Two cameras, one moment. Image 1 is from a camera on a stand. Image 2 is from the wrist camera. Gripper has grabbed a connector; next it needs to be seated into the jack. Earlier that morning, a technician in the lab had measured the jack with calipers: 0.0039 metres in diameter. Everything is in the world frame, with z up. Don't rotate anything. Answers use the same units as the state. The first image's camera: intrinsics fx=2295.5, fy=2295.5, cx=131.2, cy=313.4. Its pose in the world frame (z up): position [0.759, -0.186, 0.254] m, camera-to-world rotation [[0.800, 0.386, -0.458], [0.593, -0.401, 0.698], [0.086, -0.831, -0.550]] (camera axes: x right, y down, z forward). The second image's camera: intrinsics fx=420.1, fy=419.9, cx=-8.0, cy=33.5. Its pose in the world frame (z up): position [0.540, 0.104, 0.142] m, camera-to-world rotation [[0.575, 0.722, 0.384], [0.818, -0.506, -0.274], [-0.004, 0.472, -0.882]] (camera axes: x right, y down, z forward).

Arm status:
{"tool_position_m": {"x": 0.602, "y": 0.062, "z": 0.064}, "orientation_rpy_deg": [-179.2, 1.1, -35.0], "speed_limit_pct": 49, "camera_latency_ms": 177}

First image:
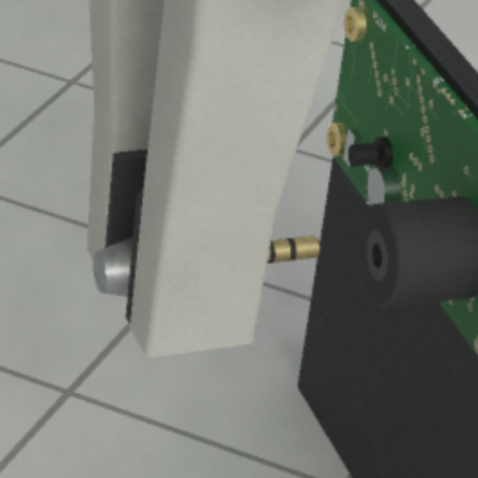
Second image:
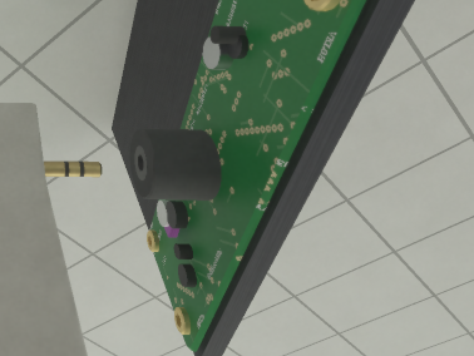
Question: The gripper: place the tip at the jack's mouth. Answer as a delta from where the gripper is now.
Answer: {"x": 0.006, "y": 0.008, "z": -0.003}

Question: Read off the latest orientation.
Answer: [-179.2, 1.1, -35.0]
